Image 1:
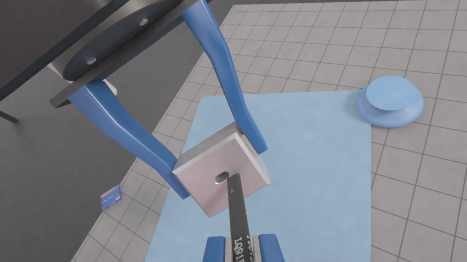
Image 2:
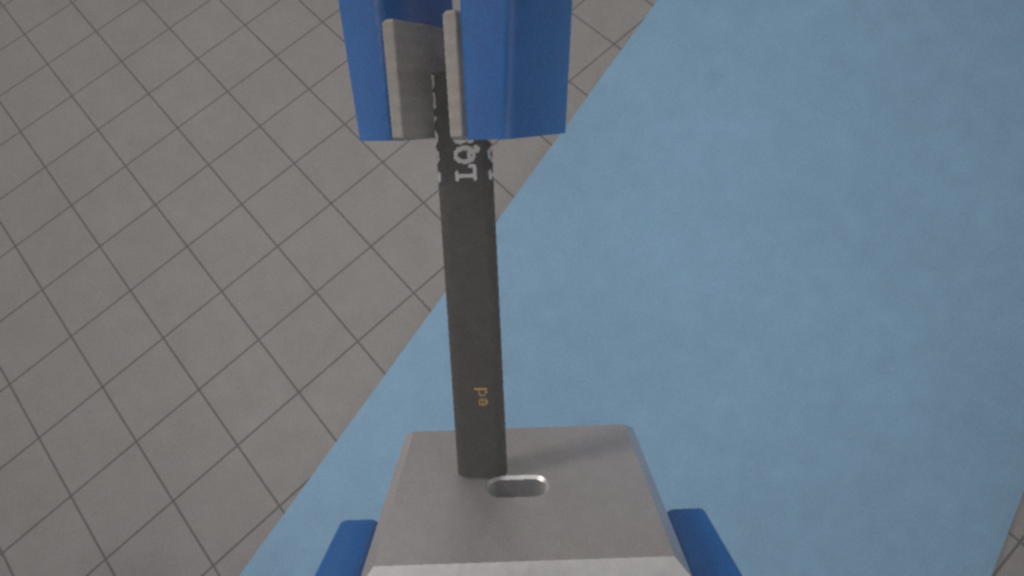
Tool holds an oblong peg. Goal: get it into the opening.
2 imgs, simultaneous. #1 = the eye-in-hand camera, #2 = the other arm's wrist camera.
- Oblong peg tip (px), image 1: (233, 177)
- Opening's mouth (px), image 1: (221, 177)
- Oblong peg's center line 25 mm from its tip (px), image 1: (236, 203)
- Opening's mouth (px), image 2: (517, 485)
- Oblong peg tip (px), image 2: (482, 472)
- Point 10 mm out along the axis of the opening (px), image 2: (515, 433)
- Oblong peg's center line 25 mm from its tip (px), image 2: (474, 335)
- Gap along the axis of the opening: 0 mm
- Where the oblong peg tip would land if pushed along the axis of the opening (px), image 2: (482, 474)
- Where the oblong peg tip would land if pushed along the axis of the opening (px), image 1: (233, 177)
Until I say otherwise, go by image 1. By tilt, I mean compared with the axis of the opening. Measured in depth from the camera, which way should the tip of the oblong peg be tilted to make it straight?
Away from the camera
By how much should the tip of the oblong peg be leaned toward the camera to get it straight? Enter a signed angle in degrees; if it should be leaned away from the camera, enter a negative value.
-4°
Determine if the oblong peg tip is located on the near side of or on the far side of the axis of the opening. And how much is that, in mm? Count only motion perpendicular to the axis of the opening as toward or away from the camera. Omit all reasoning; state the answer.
0 mm
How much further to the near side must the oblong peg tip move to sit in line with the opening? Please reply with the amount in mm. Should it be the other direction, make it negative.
0
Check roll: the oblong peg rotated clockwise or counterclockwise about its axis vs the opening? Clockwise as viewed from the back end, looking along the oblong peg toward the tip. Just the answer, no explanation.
Clockwise
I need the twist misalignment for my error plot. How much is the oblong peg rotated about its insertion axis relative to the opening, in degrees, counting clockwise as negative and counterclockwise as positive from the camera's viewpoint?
-2°
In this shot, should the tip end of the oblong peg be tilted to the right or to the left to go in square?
It should be tilted to the right.
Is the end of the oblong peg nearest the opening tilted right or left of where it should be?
left
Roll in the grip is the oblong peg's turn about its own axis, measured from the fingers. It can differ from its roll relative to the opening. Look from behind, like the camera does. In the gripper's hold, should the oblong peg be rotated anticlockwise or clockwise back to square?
It should be rotated clockwise by 28 degrees.
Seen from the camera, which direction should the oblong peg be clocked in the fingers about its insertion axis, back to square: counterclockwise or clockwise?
clockwise
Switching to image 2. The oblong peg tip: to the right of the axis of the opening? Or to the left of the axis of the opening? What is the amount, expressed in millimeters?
6 mm left
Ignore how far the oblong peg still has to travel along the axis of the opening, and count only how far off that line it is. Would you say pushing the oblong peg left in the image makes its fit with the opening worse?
Yes
